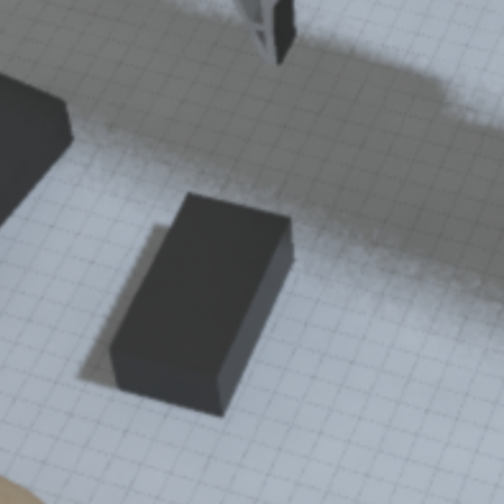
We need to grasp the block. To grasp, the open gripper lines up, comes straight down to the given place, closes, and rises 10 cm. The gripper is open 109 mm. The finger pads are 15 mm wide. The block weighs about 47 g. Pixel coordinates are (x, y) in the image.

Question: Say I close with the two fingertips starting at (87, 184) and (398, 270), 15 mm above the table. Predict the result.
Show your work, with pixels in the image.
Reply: Way in: clear.
The fingers overlap it by 7 mm from their tips.
Width at the pads: 35 mm
Once gripped, the pads press on it head-on.
Weight: about 47 g
Center of mass: (205, 302), 29 mm horizontally from the middle of where it's gripped
The pads can hold that.
Answer: It's held firmly, and lifts cleanly.
